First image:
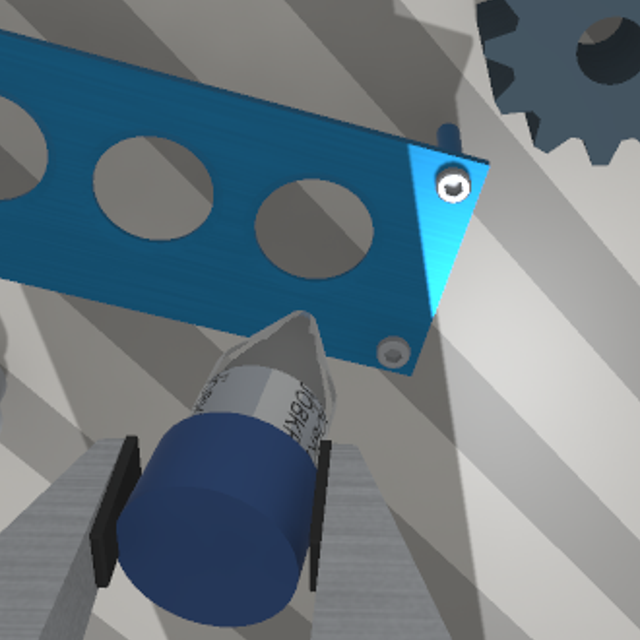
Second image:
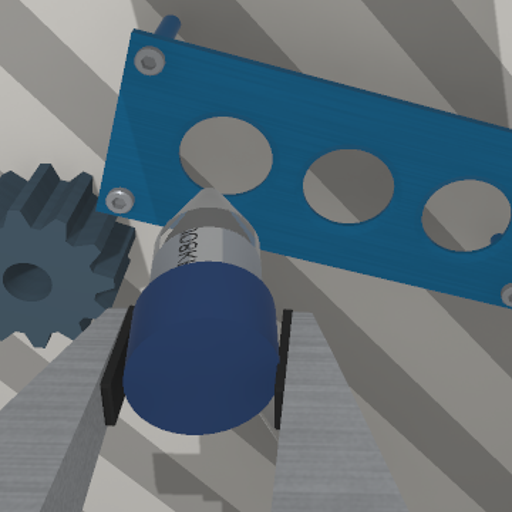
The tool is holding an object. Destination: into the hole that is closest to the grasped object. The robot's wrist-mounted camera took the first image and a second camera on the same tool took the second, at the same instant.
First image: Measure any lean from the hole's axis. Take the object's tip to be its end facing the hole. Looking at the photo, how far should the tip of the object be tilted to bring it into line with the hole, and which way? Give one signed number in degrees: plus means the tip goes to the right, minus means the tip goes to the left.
-8°
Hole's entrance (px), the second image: (225, 160)
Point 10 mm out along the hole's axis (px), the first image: (308, 263)
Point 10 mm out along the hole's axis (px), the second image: (218, 183)
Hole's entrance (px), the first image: (313, 234)
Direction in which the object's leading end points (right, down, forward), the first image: [0.14, -0.40, 0.91]
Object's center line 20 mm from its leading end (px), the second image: (207, 256)

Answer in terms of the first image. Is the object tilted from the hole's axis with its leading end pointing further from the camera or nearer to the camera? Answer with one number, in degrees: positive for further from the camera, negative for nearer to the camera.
-2

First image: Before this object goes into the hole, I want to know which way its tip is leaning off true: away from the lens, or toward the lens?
Toward the lens
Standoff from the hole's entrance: 22.0 mm
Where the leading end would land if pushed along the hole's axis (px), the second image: (224, 144)
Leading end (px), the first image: (302, 322)
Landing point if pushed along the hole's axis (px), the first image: (313, 254)
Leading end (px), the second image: (209, 197)

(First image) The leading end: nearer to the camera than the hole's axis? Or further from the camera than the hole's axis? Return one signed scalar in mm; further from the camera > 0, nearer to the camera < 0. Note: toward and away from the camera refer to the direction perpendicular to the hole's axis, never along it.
4.4

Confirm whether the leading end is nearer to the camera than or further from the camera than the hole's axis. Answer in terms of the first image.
Further
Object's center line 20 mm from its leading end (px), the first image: (270, 400)
